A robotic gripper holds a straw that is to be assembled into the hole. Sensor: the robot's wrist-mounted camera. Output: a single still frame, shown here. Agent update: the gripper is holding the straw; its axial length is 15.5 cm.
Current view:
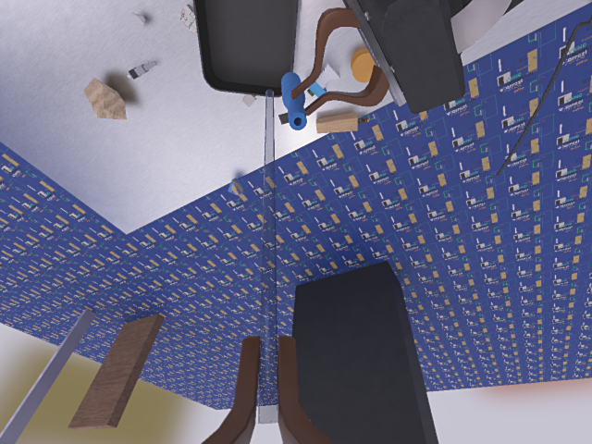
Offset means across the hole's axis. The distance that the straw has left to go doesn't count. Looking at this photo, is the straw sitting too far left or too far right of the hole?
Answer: It's sitting too far left.
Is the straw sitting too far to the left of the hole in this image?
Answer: Yes
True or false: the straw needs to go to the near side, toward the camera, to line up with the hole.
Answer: False
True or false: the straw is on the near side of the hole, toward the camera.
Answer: True
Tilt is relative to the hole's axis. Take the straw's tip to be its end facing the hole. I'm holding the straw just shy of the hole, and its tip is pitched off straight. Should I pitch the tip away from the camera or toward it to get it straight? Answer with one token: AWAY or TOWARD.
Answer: AWAY
